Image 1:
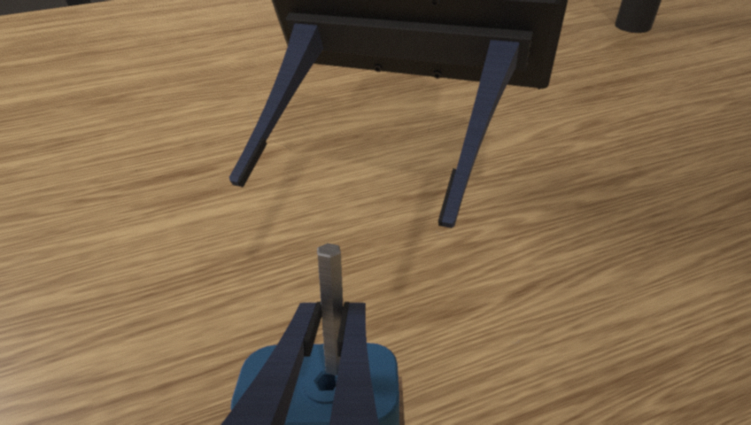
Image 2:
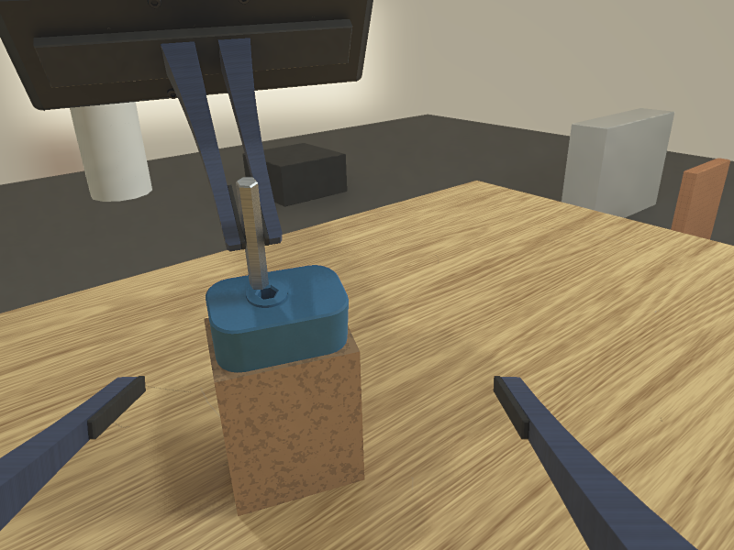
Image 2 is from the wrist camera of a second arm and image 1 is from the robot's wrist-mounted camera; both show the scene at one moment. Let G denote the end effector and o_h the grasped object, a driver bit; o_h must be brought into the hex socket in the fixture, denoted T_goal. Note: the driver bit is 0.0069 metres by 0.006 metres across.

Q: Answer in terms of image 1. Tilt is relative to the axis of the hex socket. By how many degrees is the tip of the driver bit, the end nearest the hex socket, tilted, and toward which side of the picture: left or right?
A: 2.0° to the left

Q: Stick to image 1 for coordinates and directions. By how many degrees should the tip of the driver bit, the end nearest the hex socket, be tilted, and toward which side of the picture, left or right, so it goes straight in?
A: 2.0° to the right

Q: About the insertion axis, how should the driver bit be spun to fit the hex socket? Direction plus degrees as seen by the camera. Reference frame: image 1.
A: CCW 19.6°

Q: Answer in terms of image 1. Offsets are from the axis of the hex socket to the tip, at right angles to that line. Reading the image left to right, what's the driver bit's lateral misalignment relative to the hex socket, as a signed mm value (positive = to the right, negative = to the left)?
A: +2.7 mm

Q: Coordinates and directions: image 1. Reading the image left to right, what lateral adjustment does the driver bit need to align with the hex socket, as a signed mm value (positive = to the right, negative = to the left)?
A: -2.7 mm

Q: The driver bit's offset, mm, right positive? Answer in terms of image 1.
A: 2.7 mm

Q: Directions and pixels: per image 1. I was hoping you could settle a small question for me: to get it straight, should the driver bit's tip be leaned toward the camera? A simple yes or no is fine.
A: No

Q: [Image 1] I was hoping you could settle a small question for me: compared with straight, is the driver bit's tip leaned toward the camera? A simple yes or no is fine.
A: Yes

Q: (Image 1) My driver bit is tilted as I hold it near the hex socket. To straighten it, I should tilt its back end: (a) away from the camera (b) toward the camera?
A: b
